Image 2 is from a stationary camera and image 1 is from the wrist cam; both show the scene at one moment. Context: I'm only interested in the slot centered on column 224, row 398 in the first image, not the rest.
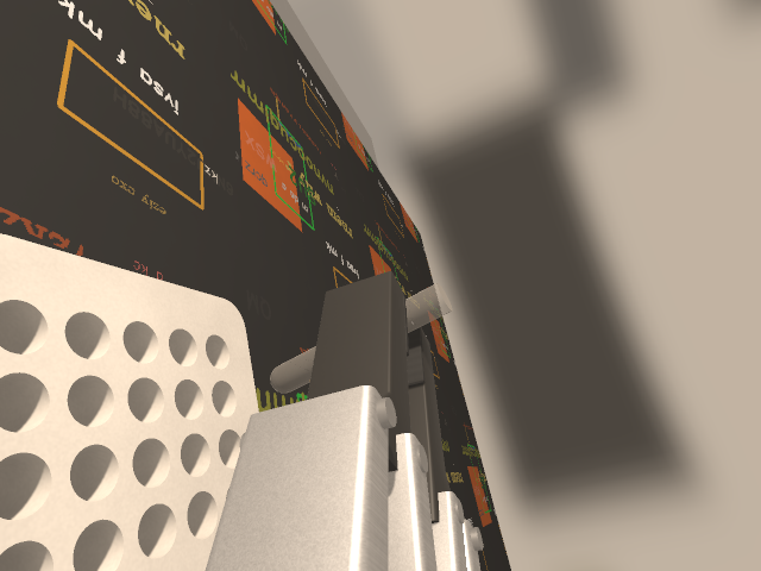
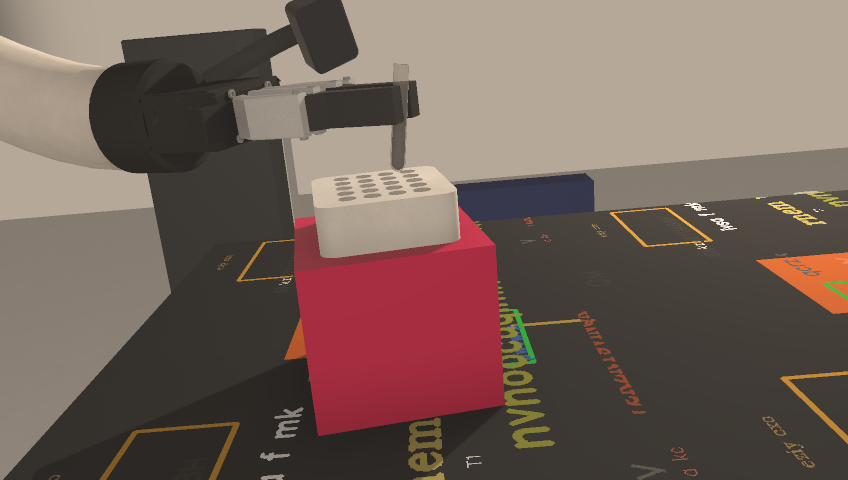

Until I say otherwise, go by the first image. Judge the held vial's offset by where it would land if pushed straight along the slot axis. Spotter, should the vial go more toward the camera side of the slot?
Yes
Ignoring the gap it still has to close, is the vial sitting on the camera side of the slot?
No
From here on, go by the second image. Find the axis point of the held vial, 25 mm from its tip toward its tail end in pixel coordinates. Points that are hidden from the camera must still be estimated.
[399, 123]
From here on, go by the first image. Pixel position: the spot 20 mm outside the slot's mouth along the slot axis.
[285, 379]
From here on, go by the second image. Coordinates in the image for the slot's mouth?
[397, 192]
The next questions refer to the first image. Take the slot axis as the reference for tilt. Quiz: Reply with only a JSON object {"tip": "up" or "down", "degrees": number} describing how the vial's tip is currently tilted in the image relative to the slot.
{"tip": "down", "degrees": 8}
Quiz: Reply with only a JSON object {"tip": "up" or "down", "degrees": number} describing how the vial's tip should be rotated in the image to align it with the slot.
{"tip": "up", "degrees": 8}
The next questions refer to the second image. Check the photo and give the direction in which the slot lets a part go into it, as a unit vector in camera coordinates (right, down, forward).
[0.08, 0.95, 0.29]
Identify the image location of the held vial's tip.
[397, 171]
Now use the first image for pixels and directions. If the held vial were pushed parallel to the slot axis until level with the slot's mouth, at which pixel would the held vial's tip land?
[236, 395]
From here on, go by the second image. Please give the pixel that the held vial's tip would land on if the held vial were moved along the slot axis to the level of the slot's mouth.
[399, 194]
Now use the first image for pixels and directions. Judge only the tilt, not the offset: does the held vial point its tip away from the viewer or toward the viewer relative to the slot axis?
Away
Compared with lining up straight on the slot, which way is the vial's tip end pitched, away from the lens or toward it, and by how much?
Away from the lens, 2°
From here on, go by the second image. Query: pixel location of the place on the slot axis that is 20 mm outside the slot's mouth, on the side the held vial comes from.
[393, 156]
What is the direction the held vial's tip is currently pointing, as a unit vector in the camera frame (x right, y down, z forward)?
[-0.04, 0.98, 0.22]
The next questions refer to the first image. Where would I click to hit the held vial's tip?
[273, 384]
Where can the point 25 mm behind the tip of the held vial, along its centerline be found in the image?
[346, 347]
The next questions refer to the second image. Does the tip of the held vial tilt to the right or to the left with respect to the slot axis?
Left
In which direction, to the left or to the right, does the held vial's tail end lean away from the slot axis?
Right
